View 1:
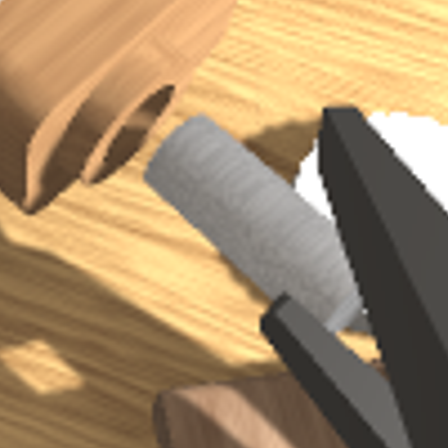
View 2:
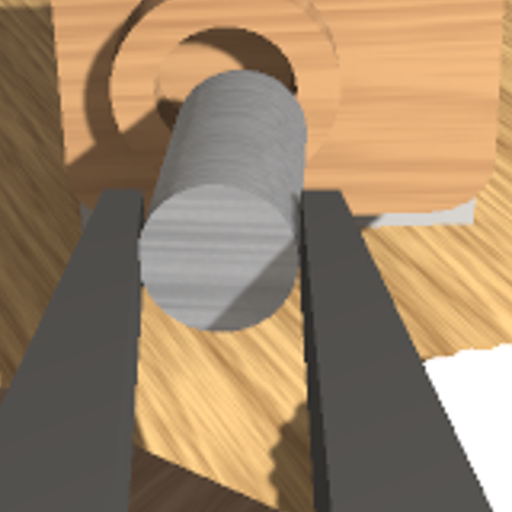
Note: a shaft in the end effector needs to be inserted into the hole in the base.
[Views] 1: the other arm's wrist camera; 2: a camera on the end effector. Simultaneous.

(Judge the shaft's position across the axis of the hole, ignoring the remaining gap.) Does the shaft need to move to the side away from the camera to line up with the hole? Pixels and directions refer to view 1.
No
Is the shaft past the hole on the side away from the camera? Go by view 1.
Yes
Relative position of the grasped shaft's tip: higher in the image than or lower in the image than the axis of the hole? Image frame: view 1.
higher
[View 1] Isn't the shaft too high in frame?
Yes
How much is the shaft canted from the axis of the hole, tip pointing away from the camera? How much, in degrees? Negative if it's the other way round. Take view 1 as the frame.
+10
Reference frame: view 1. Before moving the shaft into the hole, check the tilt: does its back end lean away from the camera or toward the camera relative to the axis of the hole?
toward
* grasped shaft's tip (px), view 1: [177, 150]
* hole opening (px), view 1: [139, 124]
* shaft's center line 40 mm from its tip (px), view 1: [352, 304]
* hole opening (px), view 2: [225, 91]
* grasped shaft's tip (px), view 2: [241, 132]
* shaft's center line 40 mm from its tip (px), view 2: [217, 258]
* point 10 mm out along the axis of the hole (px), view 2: [226, 126]
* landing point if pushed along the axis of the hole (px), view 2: [240, 104]
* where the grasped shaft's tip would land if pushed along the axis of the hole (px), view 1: [144, 122]
